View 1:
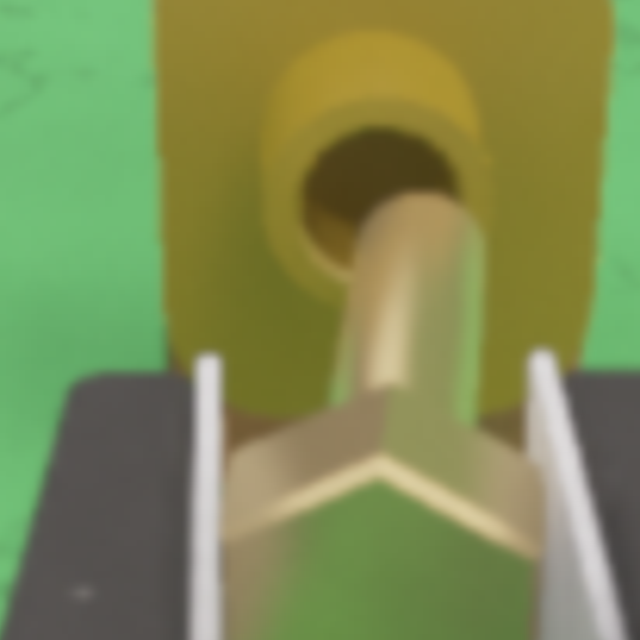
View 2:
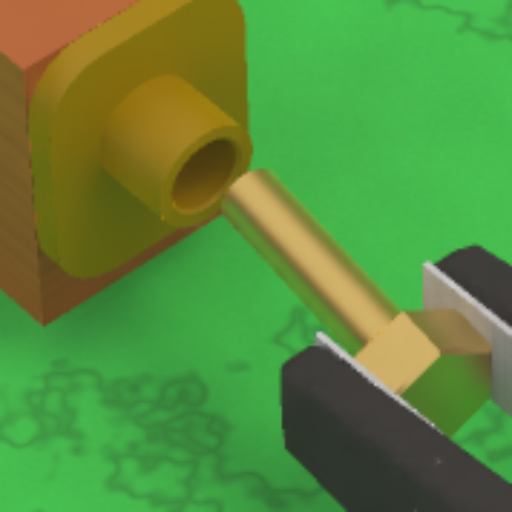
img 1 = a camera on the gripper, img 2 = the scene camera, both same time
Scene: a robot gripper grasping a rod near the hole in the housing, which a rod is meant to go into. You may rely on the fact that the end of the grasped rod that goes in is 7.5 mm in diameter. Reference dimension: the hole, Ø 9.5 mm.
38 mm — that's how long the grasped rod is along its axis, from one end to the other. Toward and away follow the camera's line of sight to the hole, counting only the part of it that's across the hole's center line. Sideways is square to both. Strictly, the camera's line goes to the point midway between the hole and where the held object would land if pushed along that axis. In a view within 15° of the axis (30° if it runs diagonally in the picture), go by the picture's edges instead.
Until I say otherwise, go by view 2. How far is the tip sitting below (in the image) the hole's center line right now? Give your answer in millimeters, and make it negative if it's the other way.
-1
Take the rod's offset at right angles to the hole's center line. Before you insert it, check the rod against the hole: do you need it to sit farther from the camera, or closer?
Closer
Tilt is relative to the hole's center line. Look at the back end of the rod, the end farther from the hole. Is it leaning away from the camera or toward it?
Toward it
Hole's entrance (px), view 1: [379, 207]
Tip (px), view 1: [421, 254]
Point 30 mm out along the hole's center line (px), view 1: [413, 461]
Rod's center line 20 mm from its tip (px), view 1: [400, 424]
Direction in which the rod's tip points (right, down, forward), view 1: [0.08, -0.54, 0.84]
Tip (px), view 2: [248, 194]
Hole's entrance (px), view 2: [206, 176]
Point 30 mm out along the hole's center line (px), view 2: [380, 321]
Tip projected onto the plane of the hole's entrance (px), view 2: [221, 171]
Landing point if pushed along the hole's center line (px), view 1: [415, 218]
